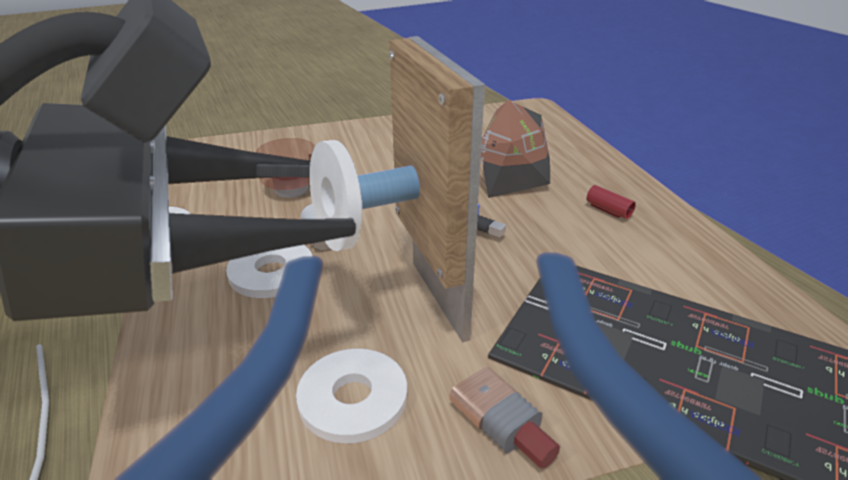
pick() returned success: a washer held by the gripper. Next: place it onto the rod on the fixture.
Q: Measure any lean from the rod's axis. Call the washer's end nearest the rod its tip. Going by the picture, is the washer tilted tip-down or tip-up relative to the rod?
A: tip-down

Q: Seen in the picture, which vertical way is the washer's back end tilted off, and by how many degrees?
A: Up, 3°

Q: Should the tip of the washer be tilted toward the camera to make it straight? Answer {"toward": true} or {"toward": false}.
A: {"toward": true}

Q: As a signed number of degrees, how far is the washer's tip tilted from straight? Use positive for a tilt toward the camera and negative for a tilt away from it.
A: -10°
